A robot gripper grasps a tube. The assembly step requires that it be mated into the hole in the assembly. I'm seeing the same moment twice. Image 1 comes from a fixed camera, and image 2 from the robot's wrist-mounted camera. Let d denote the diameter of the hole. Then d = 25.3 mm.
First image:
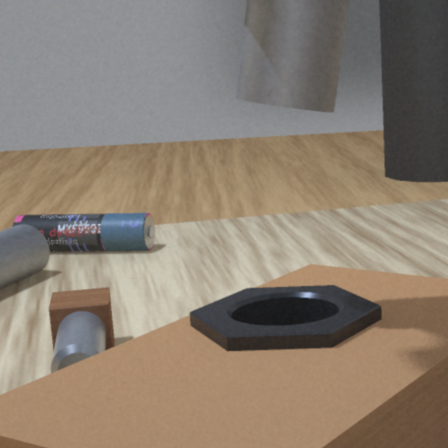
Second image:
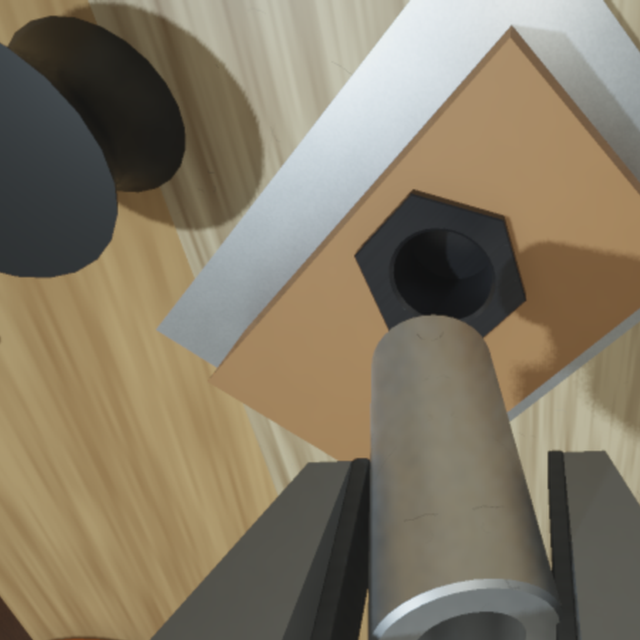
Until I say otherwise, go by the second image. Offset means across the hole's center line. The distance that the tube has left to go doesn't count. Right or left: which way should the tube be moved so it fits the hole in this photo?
left
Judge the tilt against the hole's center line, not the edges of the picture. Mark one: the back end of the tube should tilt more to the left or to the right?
left
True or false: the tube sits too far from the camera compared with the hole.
False
